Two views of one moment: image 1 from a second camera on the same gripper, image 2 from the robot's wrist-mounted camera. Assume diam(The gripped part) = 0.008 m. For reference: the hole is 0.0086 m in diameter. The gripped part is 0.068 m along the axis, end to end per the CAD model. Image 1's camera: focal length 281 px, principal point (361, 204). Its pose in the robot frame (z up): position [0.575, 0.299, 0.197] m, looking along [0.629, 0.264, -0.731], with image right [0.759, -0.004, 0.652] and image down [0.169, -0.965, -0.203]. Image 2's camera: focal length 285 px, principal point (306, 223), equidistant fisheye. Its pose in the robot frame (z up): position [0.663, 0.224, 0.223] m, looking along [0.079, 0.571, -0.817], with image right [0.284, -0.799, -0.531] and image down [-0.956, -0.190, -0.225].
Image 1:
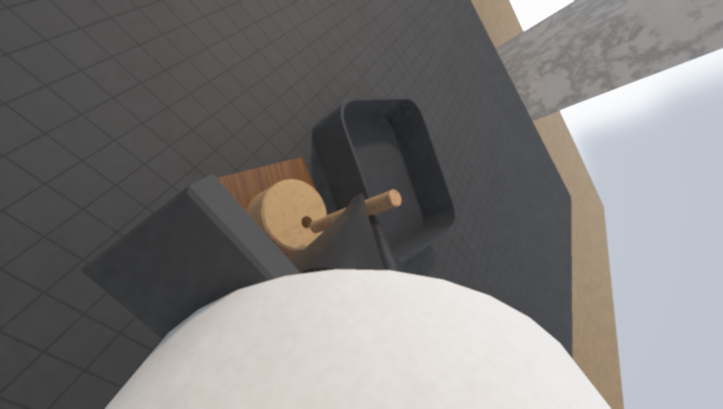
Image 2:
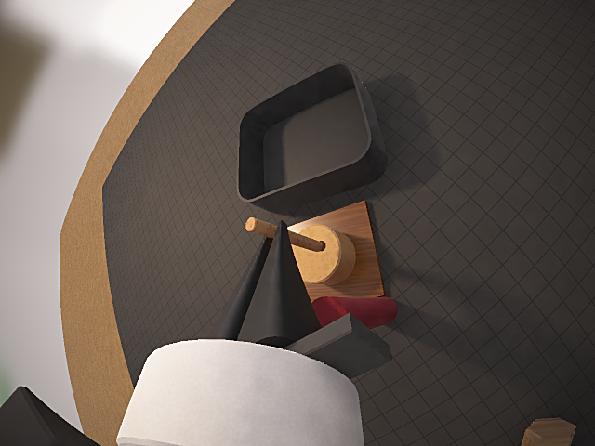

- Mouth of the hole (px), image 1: (306, 222)
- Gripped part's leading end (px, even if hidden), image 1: (315, 227)
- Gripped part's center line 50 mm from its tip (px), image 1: (369, 207)
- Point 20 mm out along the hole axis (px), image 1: (323, 217)
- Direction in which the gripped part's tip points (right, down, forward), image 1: [-0.66, 0.25, 0.71]
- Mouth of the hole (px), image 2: (321, 246)
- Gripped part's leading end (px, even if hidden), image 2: (317, 246)
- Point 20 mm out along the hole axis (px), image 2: (307, 241)
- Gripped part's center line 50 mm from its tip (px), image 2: (271, 231)
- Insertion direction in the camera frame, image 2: [0.53, 0.23, 0.82]
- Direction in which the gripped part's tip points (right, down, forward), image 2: [0.57, 0.24, 0.79]
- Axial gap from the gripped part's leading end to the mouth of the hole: 12.7 mm
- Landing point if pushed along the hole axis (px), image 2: (326, 249)
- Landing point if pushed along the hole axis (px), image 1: (304, 229)
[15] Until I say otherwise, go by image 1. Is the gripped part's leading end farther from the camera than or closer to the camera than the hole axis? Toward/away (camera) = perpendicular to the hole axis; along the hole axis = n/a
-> Closer
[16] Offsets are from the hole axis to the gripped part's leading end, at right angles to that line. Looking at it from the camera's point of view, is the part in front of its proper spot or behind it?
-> front
